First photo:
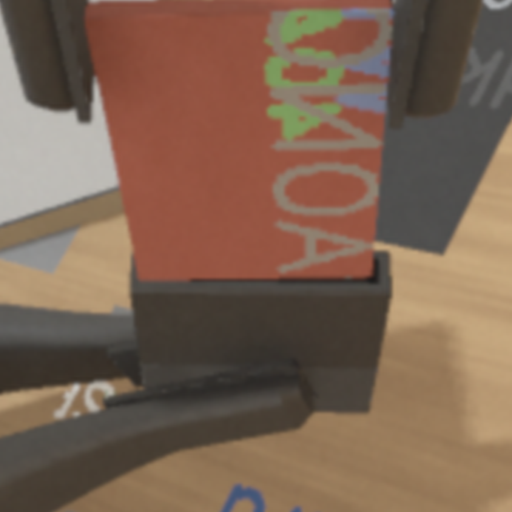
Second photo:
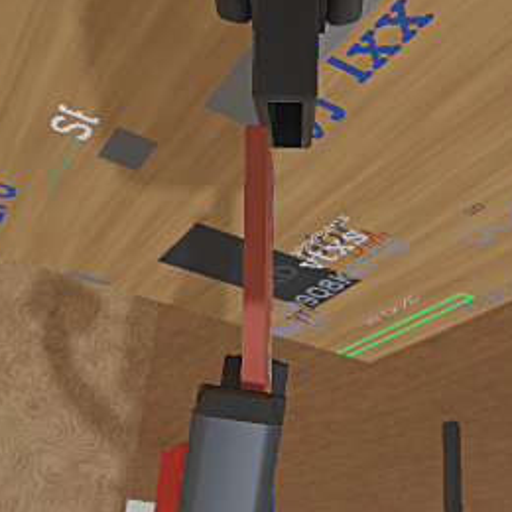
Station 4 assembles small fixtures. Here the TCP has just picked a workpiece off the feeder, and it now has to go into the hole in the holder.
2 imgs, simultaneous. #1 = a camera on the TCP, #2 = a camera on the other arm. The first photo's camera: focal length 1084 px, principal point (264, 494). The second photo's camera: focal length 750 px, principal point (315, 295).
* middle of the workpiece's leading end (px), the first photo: (254, 271)
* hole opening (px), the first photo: (261, 268)
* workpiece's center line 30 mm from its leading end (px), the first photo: (239, 26)
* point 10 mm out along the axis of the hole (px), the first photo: (262, 203)
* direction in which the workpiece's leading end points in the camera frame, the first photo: [0.03, 0.47, 0.88]
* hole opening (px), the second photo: (286, 128)
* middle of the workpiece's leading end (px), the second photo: (262, 151)
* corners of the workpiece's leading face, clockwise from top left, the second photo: (245, 124), (267, 125), (274, 171), (257, 171)
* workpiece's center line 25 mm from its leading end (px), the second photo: (258, 375)
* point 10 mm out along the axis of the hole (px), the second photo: (285, 216)
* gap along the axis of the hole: 3 mm
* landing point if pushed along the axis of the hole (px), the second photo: (262, 126)
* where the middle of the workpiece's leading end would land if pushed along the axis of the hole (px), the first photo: (254, 288)
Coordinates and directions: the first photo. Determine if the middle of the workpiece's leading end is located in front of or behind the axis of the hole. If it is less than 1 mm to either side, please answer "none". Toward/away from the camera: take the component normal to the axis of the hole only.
in front
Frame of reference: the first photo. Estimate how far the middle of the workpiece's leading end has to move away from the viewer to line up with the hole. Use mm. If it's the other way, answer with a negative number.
3
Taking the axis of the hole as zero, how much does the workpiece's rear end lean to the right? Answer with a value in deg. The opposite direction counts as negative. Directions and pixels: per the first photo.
-2.9
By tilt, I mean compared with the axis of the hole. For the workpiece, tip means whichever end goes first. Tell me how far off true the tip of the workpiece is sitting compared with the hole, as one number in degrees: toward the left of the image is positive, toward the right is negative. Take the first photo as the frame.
-2.9°
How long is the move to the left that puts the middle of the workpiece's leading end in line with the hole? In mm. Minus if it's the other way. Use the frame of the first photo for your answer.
-1
